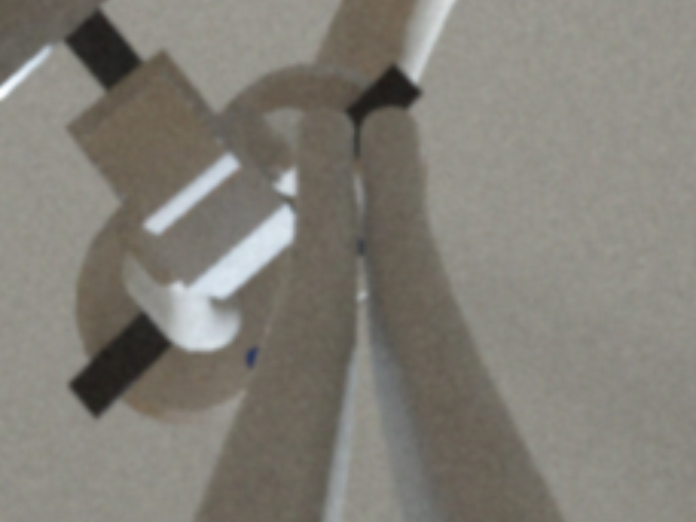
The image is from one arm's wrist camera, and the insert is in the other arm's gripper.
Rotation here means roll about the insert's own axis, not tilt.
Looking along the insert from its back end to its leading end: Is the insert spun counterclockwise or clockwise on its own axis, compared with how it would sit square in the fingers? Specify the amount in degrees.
4 deg counterclockwise

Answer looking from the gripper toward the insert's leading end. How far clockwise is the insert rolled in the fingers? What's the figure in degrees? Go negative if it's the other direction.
-4

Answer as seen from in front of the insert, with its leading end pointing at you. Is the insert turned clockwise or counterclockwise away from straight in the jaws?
clockwise

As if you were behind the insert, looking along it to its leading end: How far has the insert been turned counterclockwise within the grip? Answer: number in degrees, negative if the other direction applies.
4
